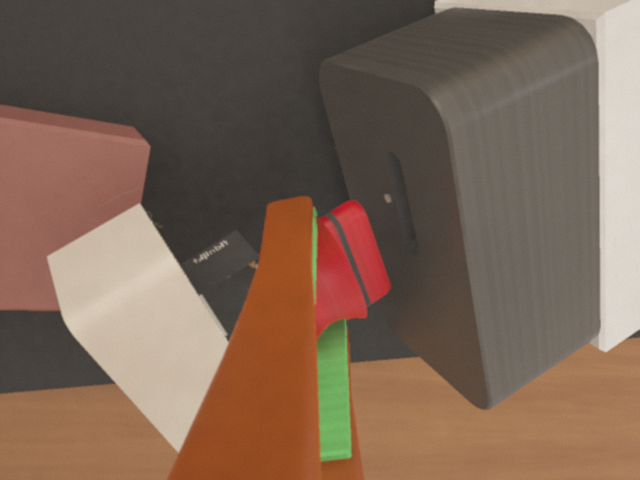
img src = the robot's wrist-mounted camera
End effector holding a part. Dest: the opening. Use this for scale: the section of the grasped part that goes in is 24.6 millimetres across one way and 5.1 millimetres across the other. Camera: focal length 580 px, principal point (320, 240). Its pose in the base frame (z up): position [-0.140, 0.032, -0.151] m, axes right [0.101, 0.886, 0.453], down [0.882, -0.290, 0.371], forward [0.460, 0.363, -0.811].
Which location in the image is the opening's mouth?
(403, 206)
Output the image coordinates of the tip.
(372, 246)
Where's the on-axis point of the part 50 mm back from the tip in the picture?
(150, 392)
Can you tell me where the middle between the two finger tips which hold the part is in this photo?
(311, 268)
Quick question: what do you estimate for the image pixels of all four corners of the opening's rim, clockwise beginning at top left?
(384, 149), (399, 156), (420, 258), (406, 248)
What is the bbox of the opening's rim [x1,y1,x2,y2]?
[384, 149, 420, 258]
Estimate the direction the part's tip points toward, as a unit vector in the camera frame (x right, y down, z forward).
[0.82, -0.53, 0.22]
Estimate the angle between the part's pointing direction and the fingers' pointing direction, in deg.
60.3°
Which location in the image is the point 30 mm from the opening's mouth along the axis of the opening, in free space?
(276, 272)
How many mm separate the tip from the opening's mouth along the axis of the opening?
10.5 mm
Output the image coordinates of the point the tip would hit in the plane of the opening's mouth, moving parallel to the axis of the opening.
(415, 223)
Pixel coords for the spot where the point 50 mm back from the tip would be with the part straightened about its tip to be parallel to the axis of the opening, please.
(136, 373)
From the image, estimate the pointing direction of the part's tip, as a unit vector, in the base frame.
[-0.28, 0.96, 0.00]
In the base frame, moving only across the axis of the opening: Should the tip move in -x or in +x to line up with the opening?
-x
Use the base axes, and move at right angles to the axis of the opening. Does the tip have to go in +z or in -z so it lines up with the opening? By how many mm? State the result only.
-z, 3.3 mm
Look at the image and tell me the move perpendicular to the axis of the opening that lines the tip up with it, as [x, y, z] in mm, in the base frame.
[-3.0, -0.5, -3.3]
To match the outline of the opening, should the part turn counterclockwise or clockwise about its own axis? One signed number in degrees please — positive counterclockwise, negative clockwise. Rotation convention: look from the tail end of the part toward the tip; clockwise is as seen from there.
4.8
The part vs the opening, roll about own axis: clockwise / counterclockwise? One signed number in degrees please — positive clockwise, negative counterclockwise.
4.8
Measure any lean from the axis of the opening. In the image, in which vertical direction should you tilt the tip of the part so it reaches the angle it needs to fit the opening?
Down
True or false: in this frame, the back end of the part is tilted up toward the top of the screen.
False
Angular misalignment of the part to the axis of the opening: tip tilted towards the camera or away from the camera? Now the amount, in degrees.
Towards, 3.7°
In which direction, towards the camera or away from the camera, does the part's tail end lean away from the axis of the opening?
Away
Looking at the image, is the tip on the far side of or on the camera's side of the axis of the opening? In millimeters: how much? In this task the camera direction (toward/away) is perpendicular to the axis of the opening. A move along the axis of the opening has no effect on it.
Camera's side, 1.0 mm
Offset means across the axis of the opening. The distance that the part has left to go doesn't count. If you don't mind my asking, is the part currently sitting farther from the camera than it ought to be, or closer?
closer
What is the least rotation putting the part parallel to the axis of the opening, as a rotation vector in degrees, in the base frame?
[0, 0, -6]
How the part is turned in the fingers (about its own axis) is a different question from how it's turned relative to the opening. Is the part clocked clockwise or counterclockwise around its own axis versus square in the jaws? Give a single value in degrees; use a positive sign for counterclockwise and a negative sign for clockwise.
0.0
